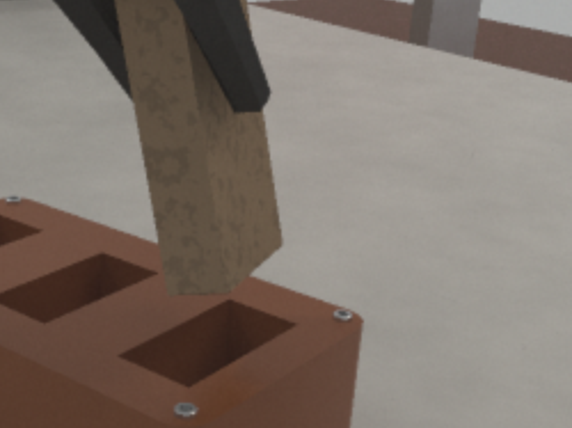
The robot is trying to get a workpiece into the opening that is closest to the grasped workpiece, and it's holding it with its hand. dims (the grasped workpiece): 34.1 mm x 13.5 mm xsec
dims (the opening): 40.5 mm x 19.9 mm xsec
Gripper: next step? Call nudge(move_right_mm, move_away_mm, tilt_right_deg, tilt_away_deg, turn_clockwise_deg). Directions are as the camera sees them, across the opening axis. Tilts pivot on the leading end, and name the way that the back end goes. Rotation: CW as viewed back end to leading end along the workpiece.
nudge(-3.0, 0.9, 12, -8, 16)
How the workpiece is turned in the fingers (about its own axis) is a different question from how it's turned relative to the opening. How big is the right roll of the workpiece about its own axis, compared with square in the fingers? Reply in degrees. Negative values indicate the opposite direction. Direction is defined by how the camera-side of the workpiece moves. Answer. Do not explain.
16.7
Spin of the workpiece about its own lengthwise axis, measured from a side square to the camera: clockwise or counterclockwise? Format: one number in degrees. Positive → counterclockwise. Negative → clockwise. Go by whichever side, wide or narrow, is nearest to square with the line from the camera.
-23.9
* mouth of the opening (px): (210, 339)
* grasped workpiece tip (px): (228, 269)
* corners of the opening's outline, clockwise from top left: (116, 356), (229, 299), (298, 324), (188, 387)
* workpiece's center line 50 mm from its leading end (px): (190, 36)
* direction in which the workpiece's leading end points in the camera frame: [0.17, 0.95, 0.25]
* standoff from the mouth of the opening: 17.6 mm
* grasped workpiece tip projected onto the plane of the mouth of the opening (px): (223, 342)
